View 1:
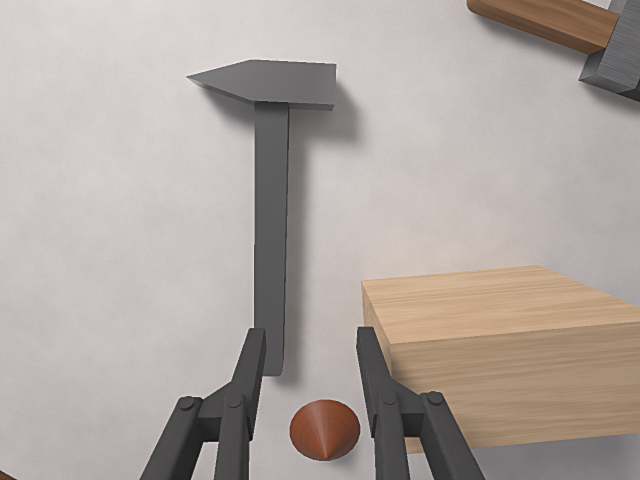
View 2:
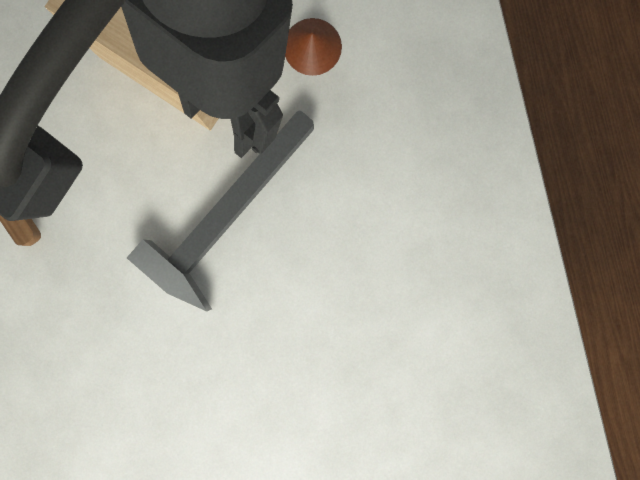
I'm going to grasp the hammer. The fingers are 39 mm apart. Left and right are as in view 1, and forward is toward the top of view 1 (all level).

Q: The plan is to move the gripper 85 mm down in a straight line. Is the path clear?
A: No
